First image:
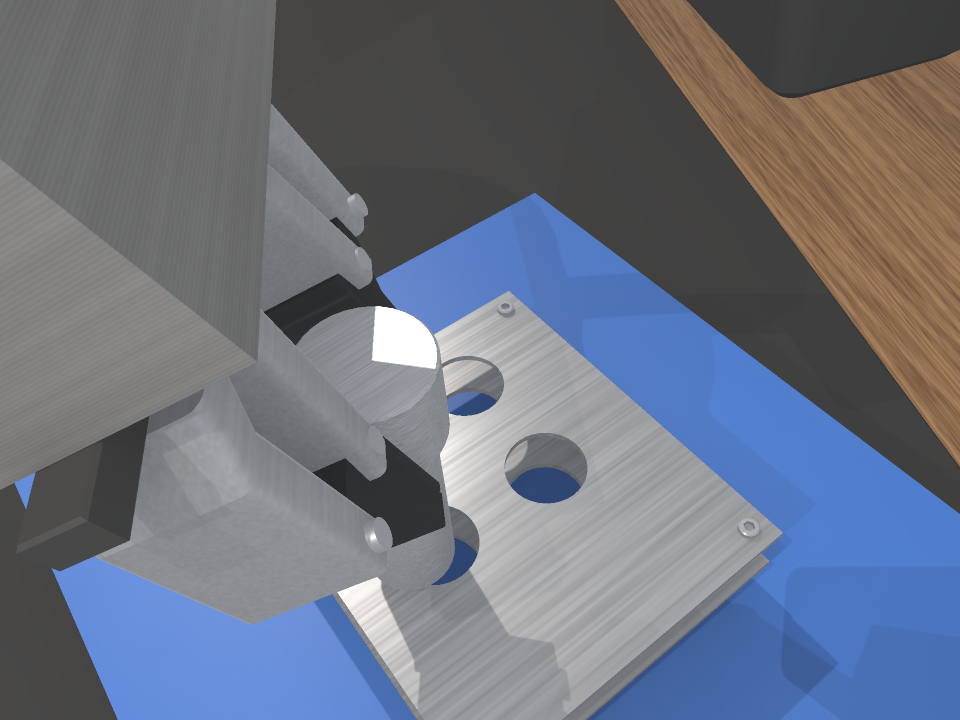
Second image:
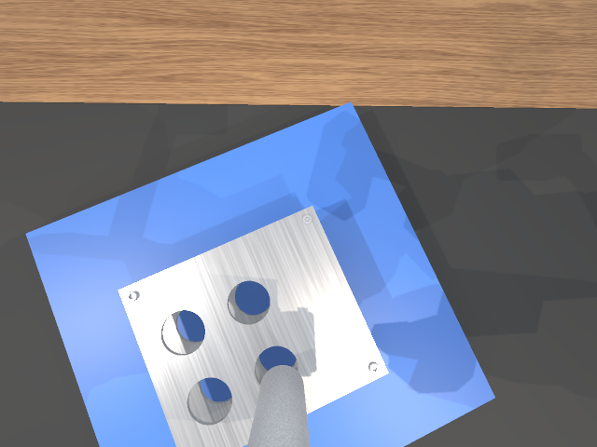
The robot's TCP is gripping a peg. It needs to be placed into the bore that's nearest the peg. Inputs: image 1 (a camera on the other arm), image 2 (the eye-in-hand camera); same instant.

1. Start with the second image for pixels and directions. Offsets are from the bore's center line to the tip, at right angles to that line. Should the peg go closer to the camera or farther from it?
Closer
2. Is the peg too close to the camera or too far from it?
Too far
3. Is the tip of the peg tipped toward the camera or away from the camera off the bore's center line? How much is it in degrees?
0 deg
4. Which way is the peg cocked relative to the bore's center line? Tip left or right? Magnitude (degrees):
0 deg
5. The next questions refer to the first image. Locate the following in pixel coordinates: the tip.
(411, 549)
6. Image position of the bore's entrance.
(435, 543)
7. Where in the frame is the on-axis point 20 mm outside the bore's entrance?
(426, 499)
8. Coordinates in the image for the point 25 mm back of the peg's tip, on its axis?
(396, 491)
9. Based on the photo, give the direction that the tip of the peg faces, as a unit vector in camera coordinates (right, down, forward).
[0.06, 0.64, 0.77]
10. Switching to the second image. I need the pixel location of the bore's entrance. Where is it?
(276, 368)
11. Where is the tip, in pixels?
(282, 387)
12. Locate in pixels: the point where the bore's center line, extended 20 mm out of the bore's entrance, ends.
(273, 395)
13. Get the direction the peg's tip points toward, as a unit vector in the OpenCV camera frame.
[-0.04, 0.10, 0.99]
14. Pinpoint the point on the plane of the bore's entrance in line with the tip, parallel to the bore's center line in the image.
(282, 381)
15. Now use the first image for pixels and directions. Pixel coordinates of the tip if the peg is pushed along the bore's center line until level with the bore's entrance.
(414, 560)
